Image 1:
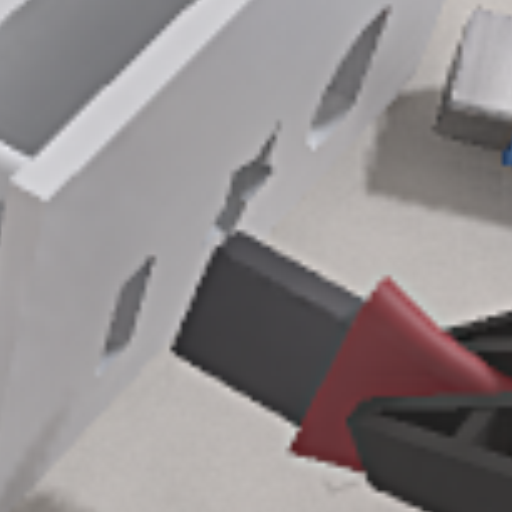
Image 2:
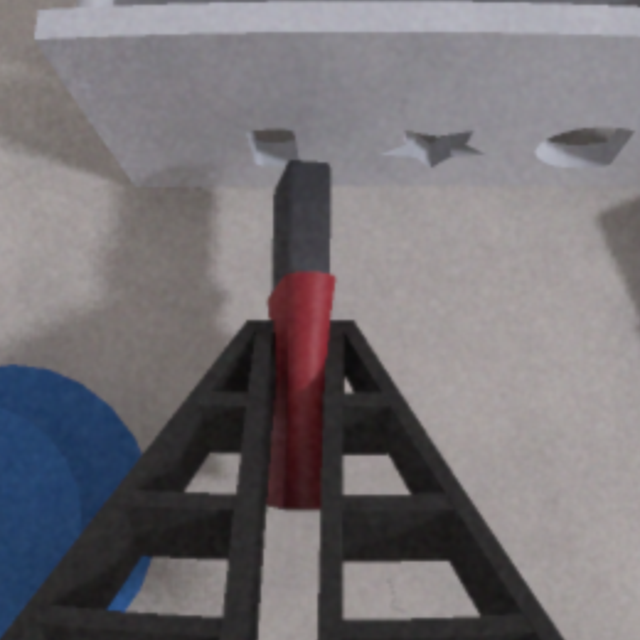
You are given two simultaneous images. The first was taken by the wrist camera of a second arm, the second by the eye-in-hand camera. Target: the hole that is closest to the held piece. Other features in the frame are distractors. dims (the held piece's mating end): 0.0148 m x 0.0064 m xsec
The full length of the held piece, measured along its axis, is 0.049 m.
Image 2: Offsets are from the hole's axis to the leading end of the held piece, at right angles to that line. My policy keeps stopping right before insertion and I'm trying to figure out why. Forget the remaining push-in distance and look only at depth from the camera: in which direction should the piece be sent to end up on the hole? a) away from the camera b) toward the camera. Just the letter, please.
a
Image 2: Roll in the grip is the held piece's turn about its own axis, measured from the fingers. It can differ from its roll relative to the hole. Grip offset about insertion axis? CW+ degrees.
+14°
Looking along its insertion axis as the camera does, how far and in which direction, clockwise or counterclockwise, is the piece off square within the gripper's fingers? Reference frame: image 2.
It's 14° clockwise off square in the fingers.
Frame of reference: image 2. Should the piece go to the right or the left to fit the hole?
It should go to the left.
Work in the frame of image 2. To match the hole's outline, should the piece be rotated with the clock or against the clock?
against
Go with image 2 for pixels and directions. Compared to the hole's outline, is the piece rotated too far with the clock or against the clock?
with
